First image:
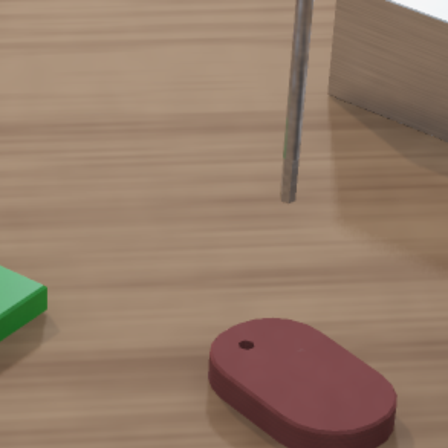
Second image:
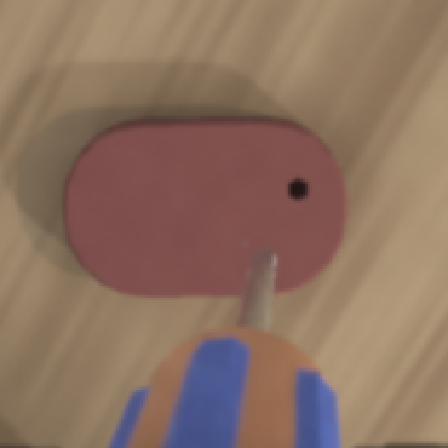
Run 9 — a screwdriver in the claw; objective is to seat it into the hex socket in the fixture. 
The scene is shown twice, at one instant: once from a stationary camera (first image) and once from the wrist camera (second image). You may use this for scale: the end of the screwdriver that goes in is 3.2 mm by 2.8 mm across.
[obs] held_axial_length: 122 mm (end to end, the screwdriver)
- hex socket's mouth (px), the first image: (246, 344)
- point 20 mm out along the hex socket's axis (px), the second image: (304, 213)
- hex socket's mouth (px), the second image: (298, 189)
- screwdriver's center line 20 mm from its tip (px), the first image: (295, 111)
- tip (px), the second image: (263, 258)
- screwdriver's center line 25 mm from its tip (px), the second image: (257, 297)
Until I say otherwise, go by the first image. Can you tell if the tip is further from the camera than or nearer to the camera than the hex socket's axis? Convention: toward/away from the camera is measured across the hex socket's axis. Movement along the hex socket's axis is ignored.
nearer
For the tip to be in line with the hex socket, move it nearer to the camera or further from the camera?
further
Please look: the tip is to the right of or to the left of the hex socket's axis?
right
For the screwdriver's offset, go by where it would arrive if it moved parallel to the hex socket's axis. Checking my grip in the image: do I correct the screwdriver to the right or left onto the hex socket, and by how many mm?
Left, 6 mm
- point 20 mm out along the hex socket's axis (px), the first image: (252, 261)
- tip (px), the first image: (287, 199)
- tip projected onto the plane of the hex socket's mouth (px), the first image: (274, 354)
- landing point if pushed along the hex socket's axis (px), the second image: (258, 207)
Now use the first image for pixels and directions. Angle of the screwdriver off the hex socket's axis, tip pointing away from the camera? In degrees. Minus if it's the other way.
+3
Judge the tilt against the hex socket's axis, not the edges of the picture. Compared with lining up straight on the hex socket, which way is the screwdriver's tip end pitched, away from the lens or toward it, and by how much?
Away from the lens, 3°
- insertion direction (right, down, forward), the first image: [-0.04, 0.80, 0.60]
